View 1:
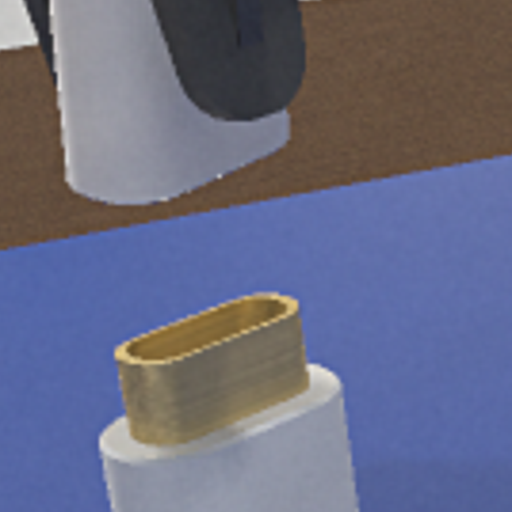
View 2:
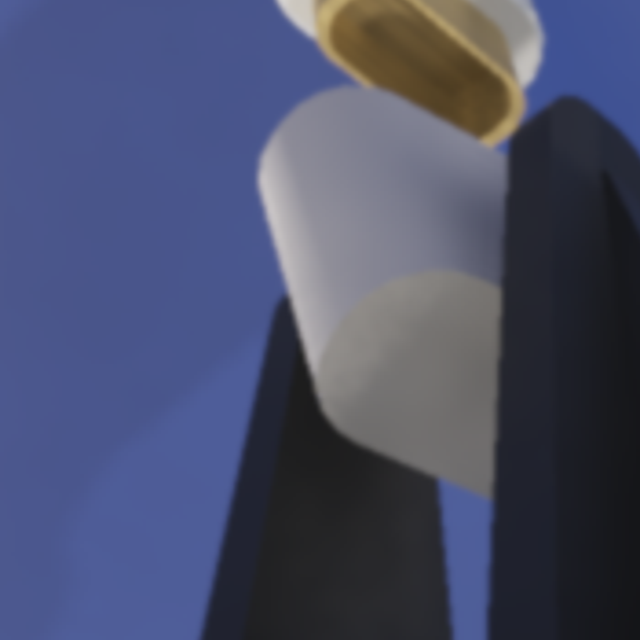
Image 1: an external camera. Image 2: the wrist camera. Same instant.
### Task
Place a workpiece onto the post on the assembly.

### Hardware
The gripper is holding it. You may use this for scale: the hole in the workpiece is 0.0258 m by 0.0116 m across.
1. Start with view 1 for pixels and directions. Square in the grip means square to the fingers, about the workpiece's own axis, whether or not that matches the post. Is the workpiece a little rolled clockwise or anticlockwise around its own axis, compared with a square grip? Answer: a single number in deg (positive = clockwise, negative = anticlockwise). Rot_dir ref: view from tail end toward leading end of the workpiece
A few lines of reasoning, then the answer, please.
Across its leading end, its midline runs from (87, 198) to (266, 119)
Square in the fingers, that would run from (75, 192) to (279, 125)
So it's rolled about 9° anticlockwise
Final answer: -9
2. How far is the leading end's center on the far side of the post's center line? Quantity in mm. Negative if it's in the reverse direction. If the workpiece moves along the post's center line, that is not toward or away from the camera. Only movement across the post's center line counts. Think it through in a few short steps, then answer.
View 1: leading end at (180, 157), post at (208, 328)
View 2: leading end at (415, 200), post at (422, 68)
Let g be the gap along the axis, d the offset away from view 1's camera, and s the offset to the right in view 1
s ≈ 0.0 mm
In view 1 it looks 20.5 mm out along the axis: 0.94 g + 0.35 d = 20.5
In view 2 it looks -2.9 mm across the axis (right is positive): -1.0 d - 0.04 s = -2.9
Solving: g = 20.7 mm, d = 2.9 mm
Final answer: 2.9
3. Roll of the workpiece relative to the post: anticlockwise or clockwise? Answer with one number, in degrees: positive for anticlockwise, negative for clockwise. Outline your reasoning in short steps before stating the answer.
Across its leading end, its midline runs from (87, 198) to (266, 119)
Matched to the post, that would run from (75, 192) to (279, 125)
So it's rolled about 9° anticlockwise
Final answer: 9
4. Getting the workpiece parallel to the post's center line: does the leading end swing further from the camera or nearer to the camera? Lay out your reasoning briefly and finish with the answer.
If it were straight, the workpiece would be seen about 74° from end-on
It's seen about 66° from end-on
Its tail end leans 74 - 66 = 8° nearer to the camera, so its leading end points further from the camera
Final answer: Nearer
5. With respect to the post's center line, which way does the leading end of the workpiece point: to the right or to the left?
Left
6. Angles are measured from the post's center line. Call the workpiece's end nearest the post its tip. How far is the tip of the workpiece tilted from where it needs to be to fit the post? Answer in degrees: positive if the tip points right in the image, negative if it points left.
-5°
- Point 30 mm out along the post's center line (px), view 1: (169, 89)
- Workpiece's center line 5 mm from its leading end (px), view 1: (178, 118)
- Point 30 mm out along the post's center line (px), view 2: (460, 257)
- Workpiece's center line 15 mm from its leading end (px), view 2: (456, 292)
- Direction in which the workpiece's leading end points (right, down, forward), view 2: [-0.23, -0.44, 0.87]
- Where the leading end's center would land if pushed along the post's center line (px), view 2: (393, 75)
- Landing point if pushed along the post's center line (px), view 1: (207, 320)
